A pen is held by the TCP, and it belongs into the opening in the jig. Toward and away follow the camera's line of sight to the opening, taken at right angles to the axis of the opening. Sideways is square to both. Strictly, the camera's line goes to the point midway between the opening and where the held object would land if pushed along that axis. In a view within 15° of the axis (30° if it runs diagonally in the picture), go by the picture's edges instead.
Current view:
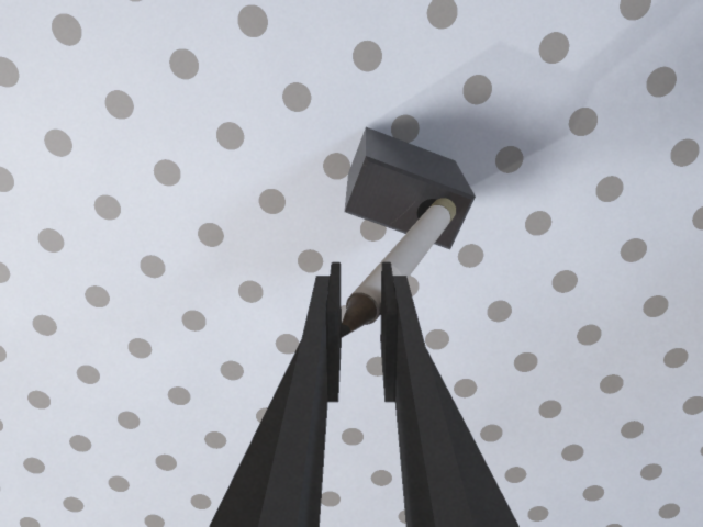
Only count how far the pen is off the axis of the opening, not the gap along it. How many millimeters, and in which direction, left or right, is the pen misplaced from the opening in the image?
5.2 mm, right
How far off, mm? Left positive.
-5.2 mm
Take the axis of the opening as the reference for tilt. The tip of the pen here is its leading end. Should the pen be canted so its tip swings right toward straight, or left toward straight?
Left
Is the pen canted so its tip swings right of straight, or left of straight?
Right
